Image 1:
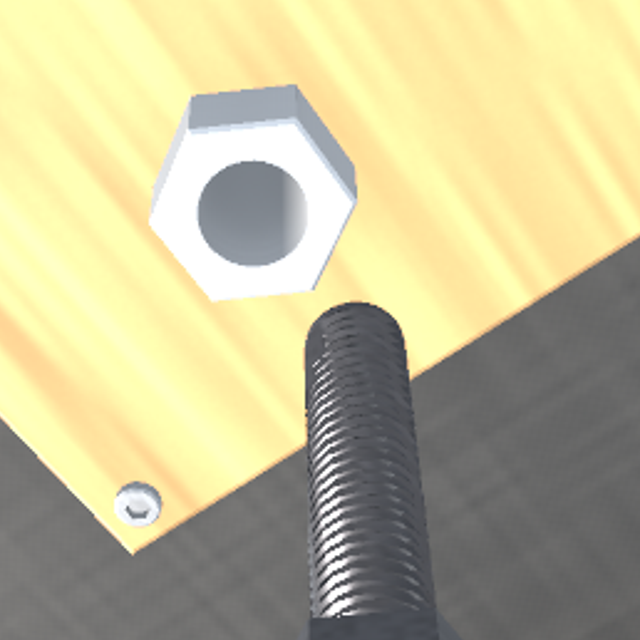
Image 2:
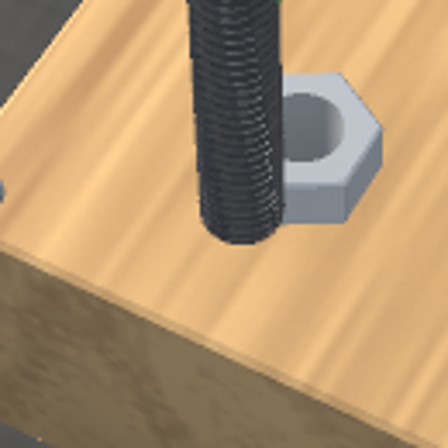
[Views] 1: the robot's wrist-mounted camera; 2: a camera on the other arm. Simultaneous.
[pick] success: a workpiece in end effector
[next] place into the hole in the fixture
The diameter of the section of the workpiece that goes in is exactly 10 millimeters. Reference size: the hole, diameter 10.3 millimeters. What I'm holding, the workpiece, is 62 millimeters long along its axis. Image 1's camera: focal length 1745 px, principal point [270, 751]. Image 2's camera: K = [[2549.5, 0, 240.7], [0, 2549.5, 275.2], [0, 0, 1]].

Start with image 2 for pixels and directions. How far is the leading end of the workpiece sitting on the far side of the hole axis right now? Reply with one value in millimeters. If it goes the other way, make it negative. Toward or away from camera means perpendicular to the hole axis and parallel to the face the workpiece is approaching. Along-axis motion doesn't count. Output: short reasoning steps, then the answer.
Image 2: tip at [242, 212], hole at [302, 127]
Image 1: tip at [354, 346], hole at [252, 214]
Let g be the gap along the axis, d the offset away from image 2's camera, and s the offset to the right in image 2
s ≈ -7.3 mm
In image 2 it looks -9.8 mm out along the axis: 0.59 g + 0.8 d + 0.02 s = -9.8
In image 1 it looks 10.0 mm across the axis (right is positive): -0.93 d + 0.38 s = 10.0
Solving: g = 2.3 mm, d = -13.7 mm
So: -13.7

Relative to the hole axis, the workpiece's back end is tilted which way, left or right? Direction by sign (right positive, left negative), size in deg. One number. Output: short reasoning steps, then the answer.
Tip at [242, 212]
30 mm back along its center line: [235, 52]
If it were straight, that would be at [235, 52]
The difference has a component of 0.0 px left
At about 9.42 px/mm, that's 0.0 / 9.42 = 0.0 mm
Its back end leans asin(0.0 / 30) = 0° that way
So: 0
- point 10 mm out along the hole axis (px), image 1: [251, 264]
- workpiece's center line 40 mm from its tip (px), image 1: [372, 596]
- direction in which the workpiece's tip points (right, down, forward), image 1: [0.00, -0.67, 0.75]
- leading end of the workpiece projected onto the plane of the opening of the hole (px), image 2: [242, 224]
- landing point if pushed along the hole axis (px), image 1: [353, 334]
